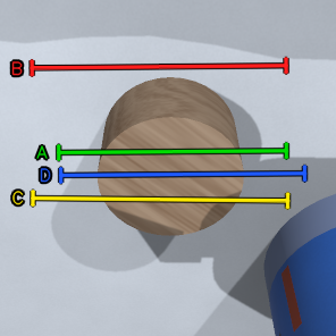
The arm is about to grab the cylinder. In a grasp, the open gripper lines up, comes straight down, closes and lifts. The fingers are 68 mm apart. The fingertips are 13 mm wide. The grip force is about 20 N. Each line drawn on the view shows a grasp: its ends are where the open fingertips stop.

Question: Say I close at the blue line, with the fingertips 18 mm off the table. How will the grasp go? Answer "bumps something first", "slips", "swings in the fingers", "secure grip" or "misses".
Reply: secure grip
